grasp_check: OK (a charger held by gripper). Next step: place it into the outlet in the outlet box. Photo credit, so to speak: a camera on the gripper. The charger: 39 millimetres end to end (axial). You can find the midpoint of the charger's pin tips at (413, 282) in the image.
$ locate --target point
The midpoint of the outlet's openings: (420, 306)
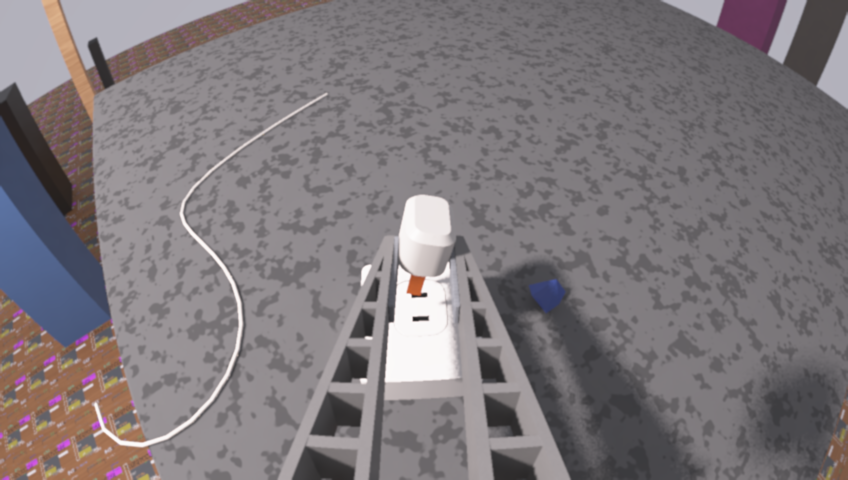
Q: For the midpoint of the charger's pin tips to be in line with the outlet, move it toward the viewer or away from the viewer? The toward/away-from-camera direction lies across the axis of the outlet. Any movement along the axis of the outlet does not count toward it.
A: Toward

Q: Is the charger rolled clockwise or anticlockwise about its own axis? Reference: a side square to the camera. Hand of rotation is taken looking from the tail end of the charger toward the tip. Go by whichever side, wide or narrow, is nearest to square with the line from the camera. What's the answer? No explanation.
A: Anticlockwise

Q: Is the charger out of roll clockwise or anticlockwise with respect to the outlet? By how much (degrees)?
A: 3° clockwise

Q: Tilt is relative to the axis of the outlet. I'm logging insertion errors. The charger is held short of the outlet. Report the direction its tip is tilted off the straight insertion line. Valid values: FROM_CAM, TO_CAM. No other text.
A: TO_CAM

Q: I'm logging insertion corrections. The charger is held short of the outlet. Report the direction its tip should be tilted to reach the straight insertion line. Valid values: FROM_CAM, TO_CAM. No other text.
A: FROM_CAM

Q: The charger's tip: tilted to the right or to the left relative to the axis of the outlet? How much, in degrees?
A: 12° left

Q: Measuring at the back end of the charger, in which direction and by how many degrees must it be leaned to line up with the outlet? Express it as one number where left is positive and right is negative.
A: +12°
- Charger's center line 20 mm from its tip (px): (422, 250)
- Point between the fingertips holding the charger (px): (423, 244)
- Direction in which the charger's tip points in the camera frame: [-0.20, 0.73, 0.65]
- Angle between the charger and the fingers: 83°
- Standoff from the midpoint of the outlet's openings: 15 mm
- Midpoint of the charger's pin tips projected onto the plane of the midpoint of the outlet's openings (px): (413, 300)
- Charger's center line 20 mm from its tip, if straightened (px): (411, 254)
